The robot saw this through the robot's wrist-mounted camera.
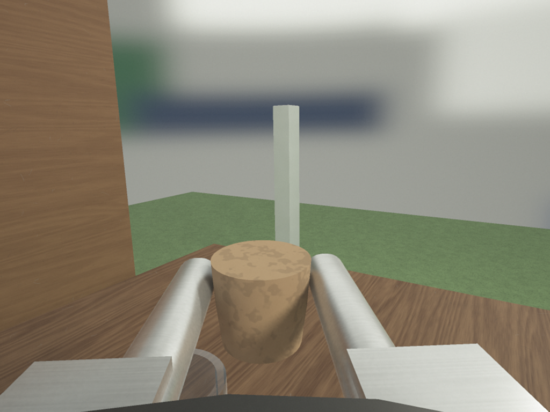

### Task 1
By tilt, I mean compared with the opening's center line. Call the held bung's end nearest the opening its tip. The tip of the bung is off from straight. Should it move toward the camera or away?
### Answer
toward
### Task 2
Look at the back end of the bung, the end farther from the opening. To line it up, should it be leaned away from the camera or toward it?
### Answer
Away
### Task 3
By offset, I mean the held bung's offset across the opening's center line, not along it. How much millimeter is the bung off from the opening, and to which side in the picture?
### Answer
26 mm to the right
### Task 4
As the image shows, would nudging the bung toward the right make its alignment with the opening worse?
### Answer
Yes
